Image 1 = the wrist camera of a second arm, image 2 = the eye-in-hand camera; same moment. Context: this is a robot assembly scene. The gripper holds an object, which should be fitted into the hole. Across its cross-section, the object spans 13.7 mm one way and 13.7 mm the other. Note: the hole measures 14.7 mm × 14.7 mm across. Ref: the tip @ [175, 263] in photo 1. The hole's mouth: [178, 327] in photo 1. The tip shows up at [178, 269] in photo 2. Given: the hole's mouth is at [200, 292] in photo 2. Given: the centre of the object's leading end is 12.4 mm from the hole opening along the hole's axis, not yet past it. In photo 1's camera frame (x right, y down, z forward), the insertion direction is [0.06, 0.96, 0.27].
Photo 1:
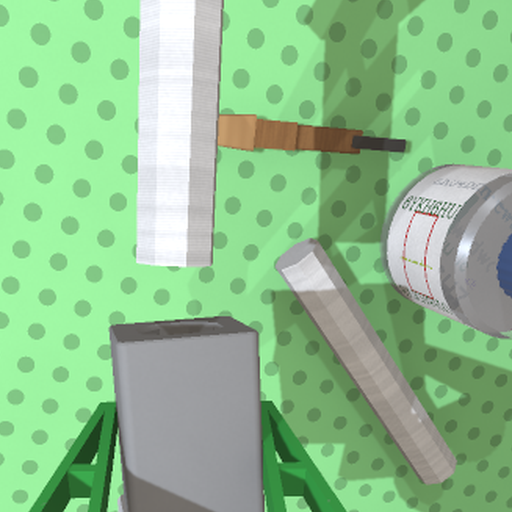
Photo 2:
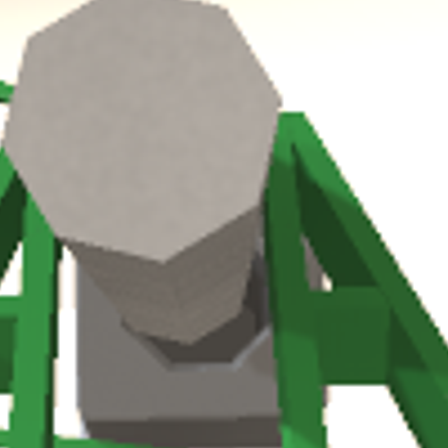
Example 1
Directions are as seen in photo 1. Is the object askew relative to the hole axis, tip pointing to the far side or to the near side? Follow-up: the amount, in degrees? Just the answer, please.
Far side, 1°
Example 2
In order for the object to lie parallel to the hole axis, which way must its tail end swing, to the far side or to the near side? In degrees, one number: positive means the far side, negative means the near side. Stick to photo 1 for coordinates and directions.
1
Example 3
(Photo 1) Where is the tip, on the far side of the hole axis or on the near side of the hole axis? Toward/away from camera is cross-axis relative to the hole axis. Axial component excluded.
Near side
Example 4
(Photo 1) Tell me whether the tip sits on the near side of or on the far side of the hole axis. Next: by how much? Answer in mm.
Near side, 2.3 mm
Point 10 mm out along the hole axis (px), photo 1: [175, 276]
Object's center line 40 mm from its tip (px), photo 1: [181, 27]
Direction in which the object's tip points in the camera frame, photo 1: [-0.04, 0.96, 0.27]
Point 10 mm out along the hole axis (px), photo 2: [201, 276]
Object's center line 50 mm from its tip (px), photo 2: [165, 216]
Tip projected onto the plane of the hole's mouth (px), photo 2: [177, 289]
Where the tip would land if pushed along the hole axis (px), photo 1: [179, 329]
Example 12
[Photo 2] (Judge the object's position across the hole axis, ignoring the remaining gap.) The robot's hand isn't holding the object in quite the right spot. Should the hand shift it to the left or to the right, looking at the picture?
It should shift it to the right.
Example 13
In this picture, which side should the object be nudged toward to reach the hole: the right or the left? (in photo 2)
It should be nudged toward the right.
